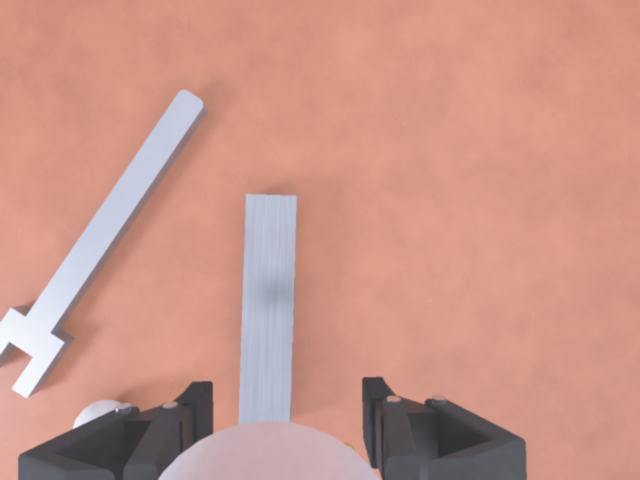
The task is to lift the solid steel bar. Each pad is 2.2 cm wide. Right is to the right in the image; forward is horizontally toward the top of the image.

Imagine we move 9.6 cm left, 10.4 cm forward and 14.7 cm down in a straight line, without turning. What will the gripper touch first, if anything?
Nothing
